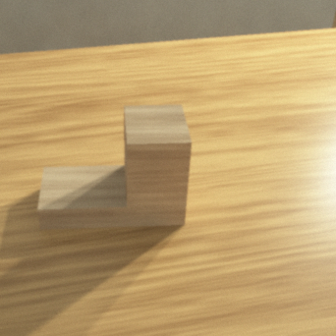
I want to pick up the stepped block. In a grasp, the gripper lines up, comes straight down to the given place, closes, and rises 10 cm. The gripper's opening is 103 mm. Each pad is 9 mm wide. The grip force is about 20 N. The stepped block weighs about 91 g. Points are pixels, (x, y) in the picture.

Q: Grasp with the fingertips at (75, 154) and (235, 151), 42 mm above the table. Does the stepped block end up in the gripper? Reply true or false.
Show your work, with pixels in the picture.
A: Way in: clear.
The fingers overlap it by 22 mm from their tips.
Width at the pads: 37 mm
Once gripped, the pads press on it head-on.
Weight: about 91 g
Center of mass: (134, 174), 13 mm horizontally from the middle of where it's gripped
The pads can hold that.
Answer: true
